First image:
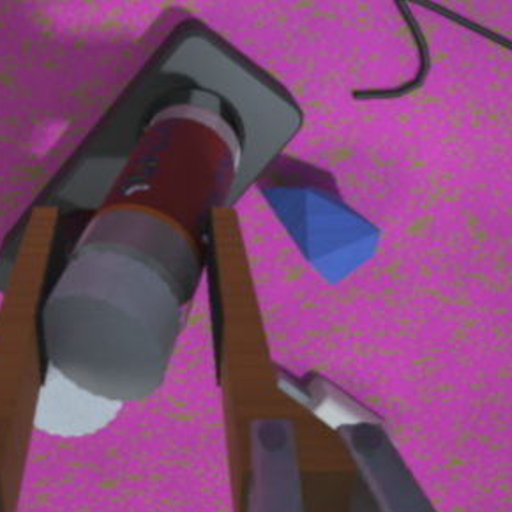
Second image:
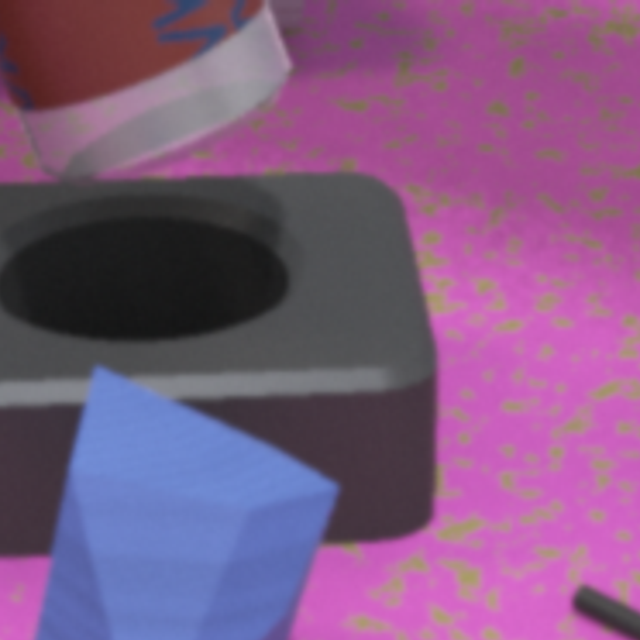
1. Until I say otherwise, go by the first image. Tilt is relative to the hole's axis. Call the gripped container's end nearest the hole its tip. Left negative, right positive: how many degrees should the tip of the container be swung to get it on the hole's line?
-20.2°

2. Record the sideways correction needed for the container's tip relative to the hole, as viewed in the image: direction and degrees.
Left, 20.2°

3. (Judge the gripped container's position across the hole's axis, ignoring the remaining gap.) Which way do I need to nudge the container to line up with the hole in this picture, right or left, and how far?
Left, 1.0 mm

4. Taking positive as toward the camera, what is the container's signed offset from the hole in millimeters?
+4.7 mm

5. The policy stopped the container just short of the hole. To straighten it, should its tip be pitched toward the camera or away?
Its tip should be pitched away from the camera.
